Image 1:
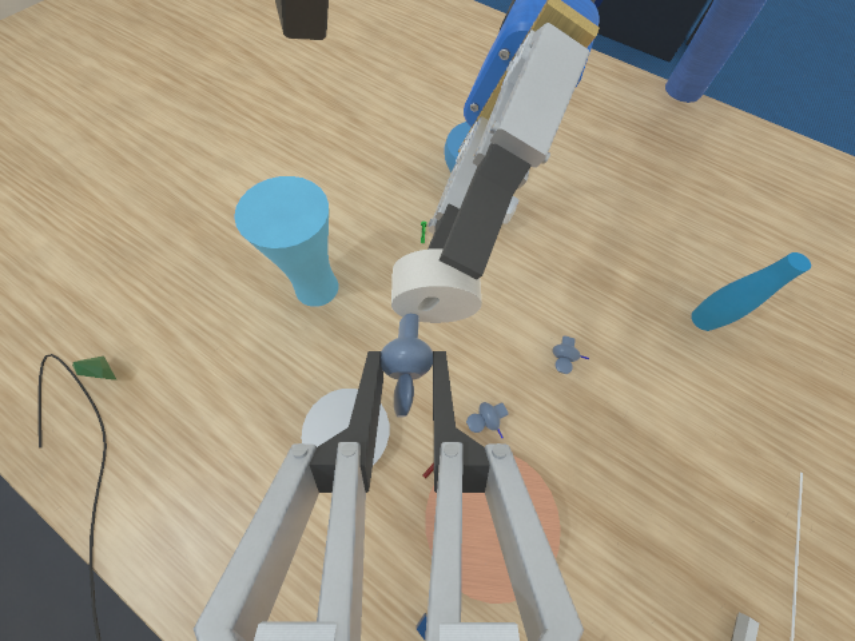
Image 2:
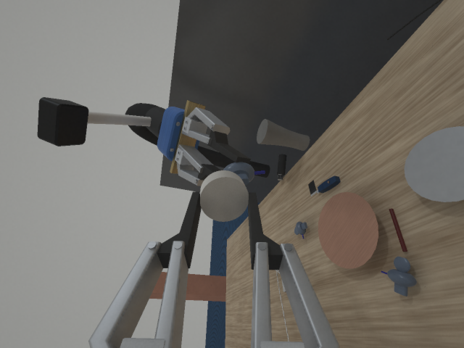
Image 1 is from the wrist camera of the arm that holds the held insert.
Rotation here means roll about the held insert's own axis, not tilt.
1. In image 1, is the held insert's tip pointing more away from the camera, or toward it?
away

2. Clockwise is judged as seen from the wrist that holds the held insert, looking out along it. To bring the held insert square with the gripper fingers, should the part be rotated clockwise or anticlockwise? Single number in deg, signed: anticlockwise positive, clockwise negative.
22

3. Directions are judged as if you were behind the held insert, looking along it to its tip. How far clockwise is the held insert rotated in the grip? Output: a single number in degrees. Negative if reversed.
22
